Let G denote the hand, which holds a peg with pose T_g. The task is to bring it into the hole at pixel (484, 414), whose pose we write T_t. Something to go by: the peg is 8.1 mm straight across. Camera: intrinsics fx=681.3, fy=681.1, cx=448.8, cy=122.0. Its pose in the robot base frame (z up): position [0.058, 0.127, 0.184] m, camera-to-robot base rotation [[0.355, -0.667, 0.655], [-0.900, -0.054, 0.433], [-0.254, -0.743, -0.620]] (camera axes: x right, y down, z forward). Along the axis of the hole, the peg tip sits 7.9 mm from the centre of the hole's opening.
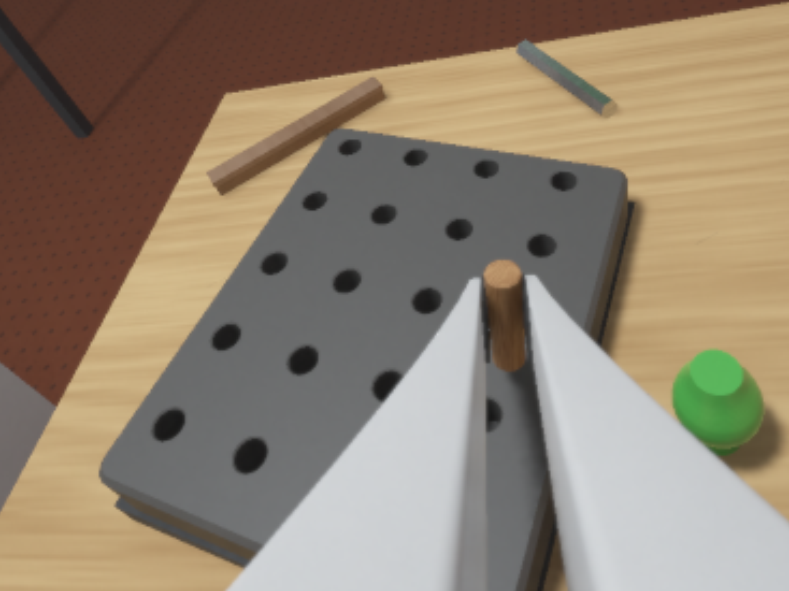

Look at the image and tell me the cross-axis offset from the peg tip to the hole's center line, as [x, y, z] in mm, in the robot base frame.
[-11.9, 3.5, 0.3]
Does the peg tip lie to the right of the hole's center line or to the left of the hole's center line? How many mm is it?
right, 9.2 mm
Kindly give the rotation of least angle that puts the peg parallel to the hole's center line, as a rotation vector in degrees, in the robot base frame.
[-2, -6, -1]
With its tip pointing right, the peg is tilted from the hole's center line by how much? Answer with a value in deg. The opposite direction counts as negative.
-5
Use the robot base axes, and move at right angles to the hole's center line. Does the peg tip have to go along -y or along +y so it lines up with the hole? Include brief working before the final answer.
Move right ≈ -9.2 mm, along [0.53, -0.85, -0.08]
Move to the far side ≈ -8.3 mm, along [0.85, 0.52, 0.05]
y: -9.2 × -0.85 + -8.3 × 0.52 = 3.5 mm
Answer: +y
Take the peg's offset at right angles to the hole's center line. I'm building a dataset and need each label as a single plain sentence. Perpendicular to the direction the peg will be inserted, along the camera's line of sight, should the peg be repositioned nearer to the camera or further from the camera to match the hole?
It should be repositioned nearer to the camera.
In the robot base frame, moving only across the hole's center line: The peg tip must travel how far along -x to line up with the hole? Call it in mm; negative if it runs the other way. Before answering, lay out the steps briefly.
Move right ≈ -9.2 mm, along [0.53, -0.85, -0.08]
Move to the far side ≈ -8.3 mm, along [0.85, 0.52, 0.05]
x: -9.2 × 0.53 + -8.3 × 0.85 = -11.9 mm
Answer: 11.9
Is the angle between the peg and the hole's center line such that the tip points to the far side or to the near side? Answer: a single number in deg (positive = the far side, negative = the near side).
-4
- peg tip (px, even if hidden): (509, 357)
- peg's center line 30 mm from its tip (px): (502, 278)
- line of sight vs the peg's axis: 34°
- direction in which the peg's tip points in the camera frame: [0.10, 0.79, 0.60]
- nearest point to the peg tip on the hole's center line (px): (480, 399)
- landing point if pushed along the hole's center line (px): (512, 373)
